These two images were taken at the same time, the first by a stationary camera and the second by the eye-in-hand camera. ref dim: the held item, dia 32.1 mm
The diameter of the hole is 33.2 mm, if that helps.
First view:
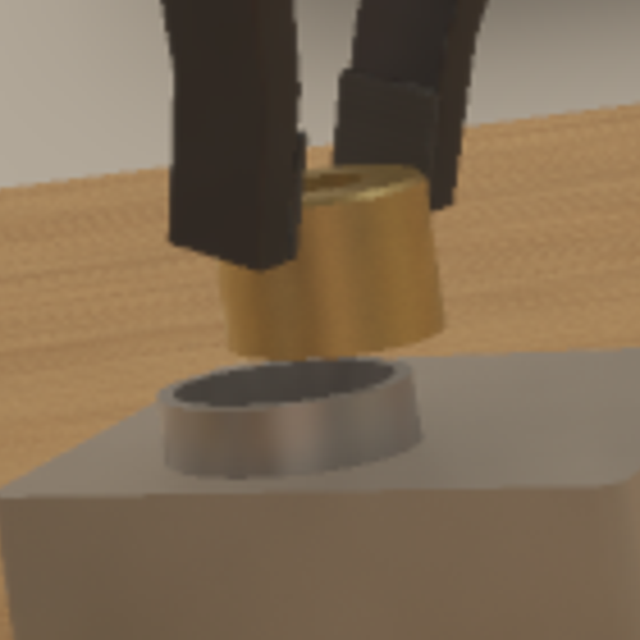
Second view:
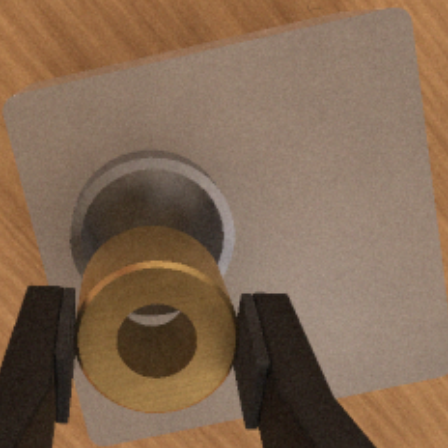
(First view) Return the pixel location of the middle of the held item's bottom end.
[335, 336]
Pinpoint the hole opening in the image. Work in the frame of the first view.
[283, 382]
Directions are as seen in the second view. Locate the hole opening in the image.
[152, 238]
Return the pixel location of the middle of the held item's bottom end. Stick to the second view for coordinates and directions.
[151, 293]
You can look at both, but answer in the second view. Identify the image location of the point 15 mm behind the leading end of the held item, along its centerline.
[154, 323]
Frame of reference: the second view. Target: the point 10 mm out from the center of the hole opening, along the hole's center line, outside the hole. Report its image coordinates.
[155, 252]
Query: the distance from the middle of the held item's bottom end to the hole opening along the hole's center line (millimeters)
7
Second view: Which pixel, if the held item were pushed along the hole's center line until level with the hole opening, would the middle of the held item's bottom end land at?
[150, 282]
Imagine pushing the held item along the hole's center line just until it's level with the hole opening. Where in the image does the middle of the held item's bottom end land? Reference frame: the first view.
[342, 383]
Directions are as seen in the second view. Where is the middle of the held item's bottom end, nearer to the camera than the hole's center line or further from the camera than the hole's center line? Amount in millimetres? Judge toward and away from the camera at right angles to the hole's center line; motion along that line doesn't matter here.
10 mm further
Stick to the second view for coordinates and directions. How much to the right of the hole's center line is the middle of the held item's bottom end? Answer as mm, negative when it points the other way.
-2
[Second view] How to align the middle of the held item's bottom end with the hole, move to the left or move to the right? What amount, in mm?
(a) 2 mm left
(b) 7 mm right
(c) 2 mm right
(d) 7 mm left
c
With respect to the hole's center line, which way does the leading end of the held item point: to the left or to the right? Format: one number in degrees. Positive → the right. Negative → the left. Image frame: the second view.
+1
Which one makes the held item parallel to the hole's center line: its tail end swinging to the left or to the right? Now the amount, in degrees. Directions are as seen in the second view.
1° right
